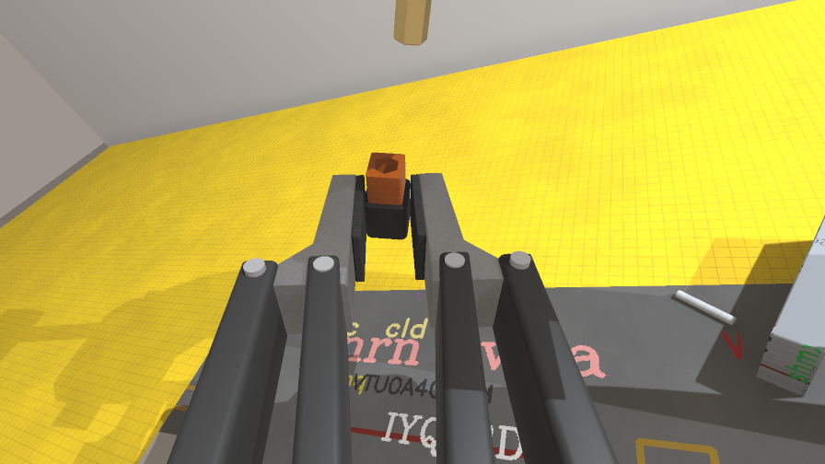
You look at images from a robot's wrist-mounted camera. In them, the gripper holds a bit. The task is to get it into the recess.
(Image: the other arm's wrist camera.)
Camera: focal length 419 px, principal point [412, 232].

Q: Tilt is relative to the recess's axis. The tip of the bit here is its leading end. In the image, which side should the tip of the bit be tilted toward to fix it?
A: Right
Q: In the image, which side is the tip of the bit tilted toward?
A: Left
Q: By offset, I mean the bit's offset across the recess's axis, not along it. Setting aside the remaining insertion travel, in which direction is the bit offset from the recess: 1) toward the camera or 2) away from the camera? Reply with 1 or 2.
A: 1
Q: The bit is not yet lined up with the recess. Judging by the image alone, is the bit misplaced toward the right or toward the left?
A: Toward the right
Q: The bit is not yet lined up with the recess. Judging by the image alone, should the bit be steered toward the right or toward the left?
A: Toward the left
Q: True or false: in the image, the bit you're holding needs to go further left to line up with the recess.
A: True
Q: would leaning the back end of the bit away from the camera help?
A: no
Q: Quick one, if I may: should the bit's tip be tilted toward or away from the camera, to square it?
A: Away
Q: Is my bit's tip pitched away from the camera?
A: No.
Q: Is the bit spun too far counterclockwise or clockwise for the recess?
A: Clockwise
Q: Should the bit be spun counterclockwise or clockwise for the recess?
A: Counterclockwise
